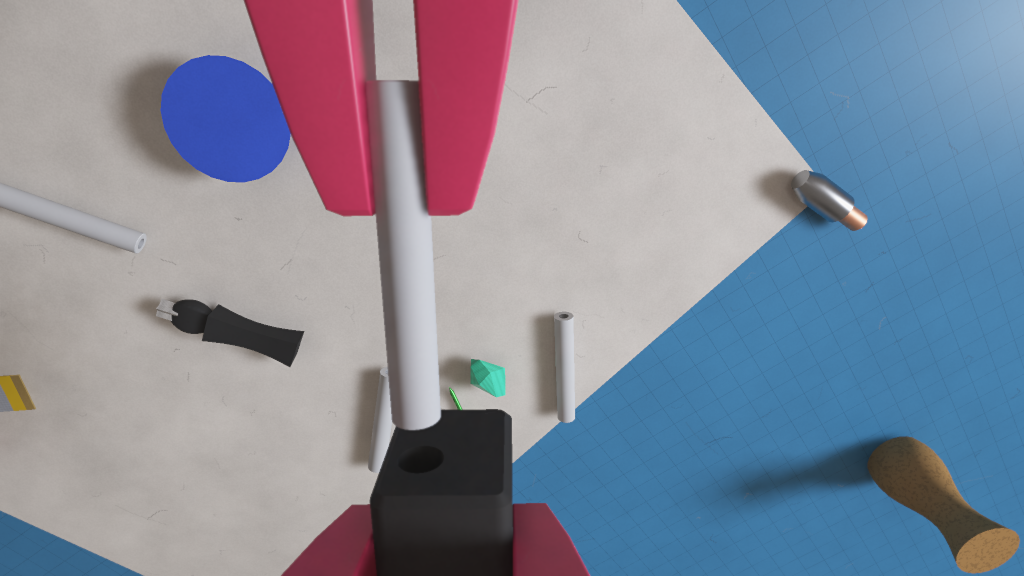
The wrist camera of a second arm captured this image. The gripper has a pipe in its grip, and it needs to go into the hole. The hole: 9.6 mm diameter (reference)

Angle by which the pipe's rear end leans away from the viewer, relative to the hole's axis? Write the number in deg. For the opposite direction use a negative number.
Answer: 0
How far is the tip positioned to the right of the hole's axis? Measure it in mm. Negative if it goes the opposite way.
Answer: 0
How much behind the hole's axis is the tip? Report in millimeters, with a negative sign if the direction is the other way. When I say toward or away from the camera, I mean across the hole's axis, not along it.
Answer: -5
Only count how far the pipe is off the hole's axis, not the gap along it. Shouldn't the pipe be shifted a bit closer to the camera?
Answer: No
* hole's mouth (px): (420, 459)
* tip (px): (416, 416)
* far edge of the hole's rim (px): (419, 446)
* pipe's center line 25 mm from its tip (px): (408, 293)
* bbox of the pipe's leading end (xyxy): [391, 404, 440, 429]
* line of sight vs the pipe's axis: 60 degrees
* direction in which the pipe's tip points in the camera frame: [0.00, 0.95, 0.30]
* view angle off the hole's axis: 56 degrees
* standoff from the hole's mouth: 13 mm
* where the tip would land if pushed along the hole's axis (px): (419, 472)
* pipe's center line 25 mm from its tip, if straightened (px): (408, 293)
